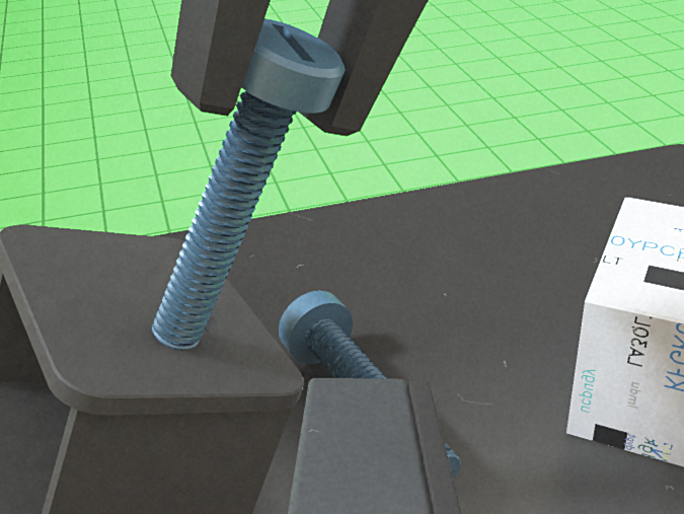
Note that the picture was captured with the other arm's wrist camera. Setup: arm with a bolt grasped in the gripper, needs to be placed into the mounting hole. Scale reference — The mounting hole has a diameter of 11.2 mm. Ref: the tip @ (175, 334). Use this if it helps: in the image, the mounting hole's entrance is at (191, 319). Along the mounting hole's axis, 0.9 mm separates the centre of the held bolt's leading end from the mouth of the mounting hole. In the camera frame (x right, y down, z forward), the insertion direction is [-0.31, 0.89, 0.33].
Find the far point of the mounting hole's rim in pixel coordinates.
(195, 307)

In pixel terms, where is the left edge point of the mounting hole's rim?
(165, 311)

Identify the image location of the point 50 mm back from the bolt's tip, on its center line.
(264, 112)

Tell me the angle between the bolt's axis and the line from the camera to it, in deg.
52 degrees

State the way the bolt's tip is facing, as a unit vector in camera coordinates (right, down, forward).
[-0.37, 0.80, 0.47]

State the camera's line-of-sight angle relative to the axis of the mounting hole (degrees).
63 degrees

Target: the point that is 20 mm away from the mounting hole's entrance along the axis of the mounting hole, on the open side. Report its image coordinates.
(219, 233)

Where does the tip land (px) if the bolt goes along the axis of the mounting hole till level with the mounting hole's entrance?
(174, 338)

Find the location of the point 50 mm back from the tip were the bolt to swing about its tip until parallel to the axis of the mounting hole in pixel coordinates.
(251, 92)

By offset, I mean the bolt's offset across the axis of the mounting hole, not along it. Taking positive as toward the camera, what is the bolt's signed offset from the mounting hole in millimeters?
+9.7 mm

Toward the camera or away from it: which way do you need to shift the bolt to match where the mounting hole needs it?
Away

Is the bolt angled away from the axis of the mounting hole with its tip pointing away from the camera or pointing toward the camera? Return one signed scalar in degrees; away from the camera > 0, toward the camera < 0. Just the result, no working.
9

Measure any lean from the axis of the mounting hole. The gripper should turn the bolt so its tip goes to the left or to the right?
So the tip goes to the right.

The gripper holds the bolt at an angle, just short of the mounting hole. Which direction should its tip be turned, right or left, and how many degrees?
Right, 4 degrees
